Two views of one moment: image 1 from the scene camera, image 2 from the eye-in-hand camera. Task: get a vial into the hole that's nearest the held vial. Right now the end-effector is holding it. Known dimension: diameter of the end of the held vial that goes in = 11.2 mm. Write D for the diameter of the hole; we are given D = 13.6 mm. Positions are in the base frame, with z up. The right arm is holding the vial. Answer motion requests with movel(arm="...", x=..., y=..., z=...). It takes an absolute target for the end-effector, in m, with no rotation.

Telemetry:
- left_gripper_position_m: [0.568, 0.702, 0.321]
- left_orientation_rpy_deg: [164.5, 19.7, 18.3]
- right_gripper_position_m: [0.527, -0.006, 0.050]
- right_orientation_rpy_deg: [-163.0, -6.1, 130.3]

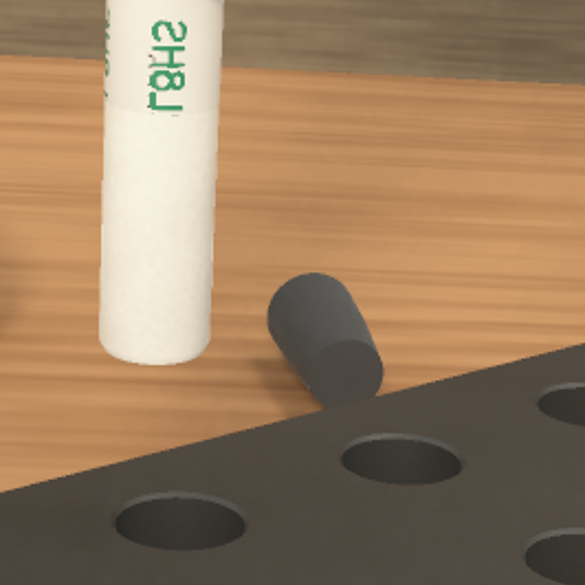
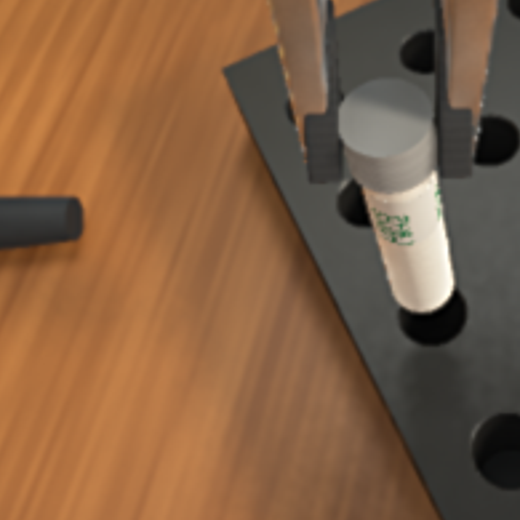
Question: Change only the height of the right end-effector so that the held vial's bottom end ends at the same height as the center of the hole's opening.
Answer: movel(arm="right", x=0.527, y=-0.006, z=0.030)

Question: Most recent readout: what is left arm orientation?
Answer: [164.5, 19.7, 18.3]
